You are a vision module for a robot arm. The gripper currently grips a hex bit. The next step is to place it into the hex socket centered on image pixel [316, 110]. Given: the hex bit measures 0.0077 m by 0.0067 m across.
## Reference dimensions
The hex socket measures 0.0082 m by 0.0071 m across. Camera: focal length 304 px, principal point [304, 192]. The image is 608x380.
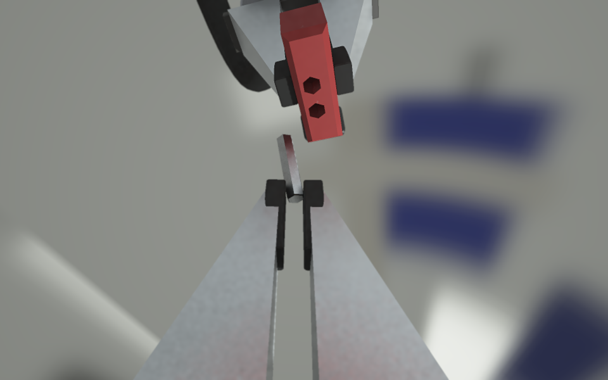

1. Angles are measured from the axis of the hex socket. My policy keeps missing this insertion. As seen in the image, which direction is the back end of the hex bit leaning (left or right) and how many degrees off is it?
Right, 5 degrees

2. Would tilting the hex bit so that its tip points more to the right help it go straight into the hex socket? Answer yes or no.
yes

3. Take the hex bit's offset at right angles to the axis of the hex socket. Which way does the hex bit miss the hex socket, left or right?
left

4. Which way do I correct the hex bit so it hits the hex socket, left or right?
right

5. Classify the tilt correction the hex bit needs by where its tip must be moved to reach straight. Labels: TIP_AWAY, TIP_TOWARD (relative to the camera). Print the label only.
TIP_AWAY

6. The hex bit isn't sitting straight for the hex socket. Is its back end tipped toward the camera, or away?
Away

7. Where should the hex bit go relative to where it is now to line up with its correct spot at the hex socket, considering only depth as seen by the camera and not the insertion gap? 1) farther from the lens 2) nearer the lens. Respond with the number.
2
